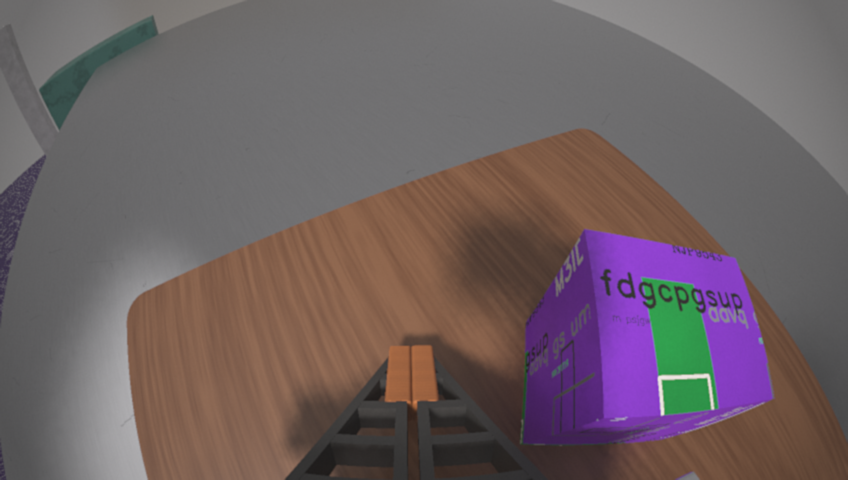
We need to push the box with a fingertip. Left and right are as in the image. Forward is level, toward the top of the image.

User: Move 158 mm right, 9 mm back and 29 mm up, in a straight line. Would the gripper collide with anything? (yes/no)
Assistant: yes
